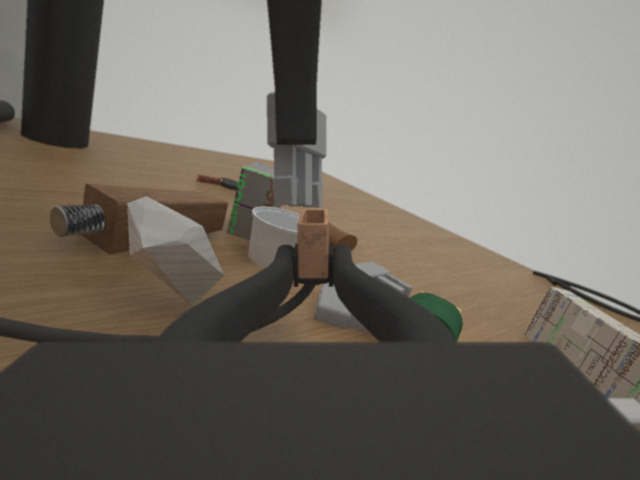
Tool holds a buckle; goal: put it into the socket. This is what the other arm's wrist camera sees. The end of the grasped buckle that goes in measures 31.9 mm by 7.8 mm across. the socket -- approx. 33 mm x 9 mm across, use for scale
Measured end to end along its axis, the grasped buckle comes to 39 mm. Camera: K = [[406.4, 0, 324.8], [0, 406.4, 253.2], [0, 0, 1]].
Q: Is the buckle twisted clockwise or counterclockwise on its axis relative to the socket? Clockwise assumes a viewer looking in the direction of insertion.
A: clockwise
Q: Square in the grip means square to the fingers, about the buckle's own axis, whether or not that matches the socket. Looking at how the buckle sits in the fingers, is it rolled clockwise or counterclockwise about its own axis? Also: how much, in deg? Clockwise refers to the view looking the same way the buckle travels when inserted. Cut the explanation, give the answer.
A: clockwise, 26°
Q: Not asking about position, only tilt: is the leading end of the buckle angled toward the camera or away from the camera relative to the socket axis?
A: toward
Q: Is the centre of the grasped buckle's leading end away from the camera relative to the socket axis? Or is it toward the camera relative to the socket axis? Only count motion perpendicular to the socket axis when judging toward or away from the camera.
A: toward
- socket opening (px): [314, 216]
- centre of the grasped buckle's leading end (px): [299, 206]
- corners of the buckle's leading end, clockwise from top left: [273, 205], [293, 204], [322, 207], [305, 207]
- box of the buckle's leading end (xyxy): [273, 204, 322, 207]
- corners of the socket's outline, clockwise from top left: [305, 209], [324, 209], [324, 223], [301, 223]
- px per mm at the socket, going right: 2.3
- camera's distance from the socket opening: 17.4 cm
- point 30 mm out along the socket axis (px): [313, 143]
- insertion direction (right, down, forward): [0.00, 0.96, 0.26]
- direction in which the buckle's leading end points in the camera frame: [0.00, 1.00, 0.08]
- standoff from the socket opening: 5.9 mm
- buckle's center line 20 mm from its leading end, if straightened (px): [299, 154]
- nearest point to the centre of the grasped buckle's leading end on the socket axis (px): [313, 202]
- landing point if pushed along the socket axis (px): [300, 221]
